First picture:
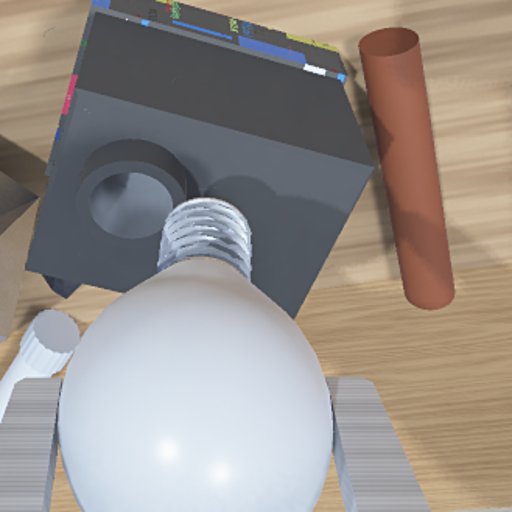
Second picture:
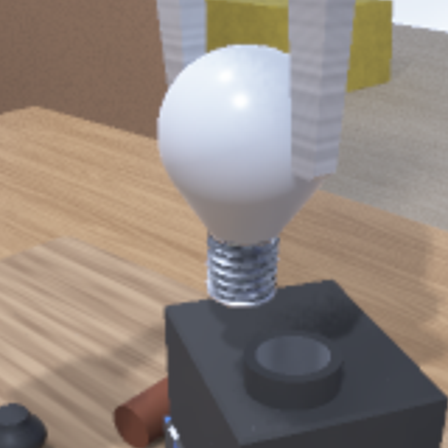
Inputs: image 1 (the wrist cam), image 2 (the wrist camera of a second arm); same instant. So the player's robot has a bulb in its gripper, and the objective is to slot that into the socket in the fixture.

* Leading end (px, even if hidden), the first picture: (206, 230)
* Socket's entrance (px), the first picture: (131, 206)
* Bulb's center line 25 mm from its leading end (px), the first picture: (199, 333)
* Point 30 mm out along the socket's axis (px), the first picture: (119, 318)
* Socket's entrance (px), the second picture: (293, 354)
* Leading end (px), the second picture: (241, 290)
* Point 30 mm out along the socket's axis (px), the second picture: (297, 236)
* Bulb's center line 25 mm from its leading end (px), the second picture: (245, 194)
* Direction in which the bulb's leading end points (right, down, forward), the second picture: [-0.01, 0.86, 0.52]
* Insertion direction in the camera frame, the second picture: [0.03, 0.89, 0.46]
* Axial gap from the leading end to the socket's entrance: 11.5 mm
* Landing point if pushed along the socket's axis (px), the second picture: (241, 332)
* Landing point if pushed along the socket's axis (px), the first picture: (205, 192)

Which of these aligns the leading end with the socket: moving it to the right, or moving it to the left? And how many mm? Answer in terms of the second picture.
12.6 mm right

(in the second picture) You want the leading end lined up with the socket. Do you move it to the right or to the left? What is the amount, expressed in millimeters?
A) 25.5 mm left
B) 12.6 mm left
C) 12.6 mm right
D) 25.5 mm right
C

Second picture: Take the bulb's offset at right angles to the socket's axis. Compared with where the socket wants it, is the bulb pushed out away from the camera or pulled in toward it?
Pushed out

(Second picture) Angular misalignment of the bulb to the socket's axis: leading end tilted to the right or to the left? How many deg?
2.3 degrees left

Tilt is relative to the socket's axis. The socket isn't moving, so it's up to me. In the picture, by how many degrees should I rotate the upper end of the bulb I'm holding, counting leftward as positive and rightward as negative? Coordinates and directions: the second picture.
2.3°

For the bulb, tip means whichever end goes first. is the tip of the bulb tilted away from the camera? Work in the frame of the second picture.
yes

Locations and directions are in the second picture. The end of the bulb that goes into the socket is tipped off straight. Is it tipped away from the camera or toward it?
away

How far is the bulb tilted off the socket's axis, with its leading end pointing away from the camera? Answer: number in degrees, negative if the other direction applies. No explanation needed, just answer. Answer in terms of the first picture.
0.2

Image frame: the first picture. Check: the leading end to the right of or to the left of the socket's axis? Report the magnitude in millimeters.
15.4 mm right

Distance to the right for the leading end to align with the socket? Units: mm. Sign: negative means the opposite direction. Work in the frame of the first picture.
-15.4
